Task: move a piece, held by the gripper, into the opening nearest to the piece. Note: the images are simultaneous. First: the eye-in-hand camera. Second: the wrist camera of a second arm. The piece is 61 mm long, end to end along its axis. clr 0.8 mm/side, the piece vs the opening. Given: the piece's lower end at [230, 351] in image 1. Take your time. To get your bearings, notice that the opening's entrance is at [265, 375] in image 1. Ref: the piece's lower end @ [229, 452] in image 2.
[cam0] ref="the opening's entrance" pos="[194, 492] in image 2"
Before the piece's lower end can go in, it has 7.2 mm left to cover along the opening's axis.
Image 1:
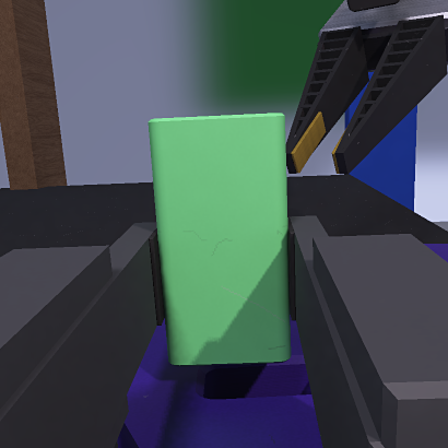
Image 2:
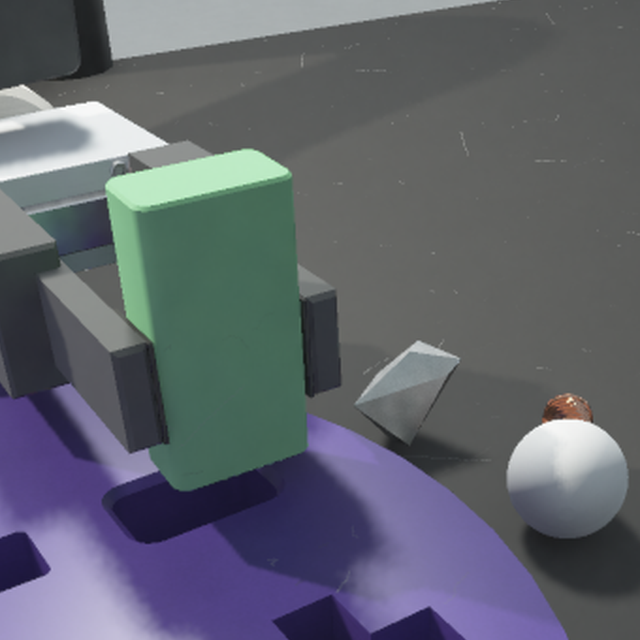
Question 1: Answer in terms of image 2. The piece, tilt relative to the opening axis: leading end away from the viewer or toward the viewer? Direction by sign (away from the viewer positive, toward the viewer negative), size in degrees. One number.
0

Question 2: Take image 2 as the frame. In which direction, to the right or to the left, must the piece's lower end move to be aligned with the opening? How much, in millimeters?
Left, 8.7 mm

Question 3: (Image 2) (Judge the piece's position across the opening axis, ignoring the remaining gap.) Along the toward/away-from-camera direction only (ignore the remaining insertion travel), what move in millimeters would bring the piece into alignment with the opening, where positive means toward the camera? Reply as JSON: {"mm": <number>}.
{"mm": 2.9}

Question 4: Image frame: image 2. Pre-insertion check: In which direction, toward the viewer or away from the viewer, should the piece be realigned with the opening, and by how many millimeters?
Toward the viewer, 2.9 mm

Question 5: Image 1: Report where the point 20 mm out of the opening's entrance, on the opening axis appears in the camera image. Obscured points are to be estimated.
[262, 305]

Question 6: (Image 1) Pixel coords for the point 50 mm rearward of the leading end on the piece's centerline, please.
[220, 164]

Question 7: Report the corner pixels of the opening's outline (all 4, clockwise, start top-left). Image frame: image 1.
[205, 362], [320, 356], [333, 389], [202, 396]

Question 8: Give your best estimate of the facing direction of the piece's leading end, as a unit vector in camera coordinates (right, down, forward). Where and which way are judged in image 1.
[0.04, 0.97, 0.24]

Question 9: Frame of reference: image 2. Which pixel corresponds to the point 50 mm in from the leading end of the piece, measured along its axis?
[205, 234]

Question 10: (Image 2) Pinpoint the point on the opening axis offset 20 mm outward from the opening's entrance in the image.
[183, 414]

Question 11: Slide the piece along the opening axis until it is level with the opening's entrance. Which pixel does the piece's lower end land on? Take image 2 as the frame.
[232, 480]

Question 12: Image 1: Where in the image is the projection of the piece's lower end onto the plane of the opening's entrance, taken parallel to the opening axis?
[232, 375]

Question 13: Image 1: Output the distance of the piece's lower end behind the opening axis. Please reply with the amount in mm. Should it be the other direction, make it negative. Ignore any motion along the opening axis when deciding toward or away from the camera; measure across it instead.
0.6
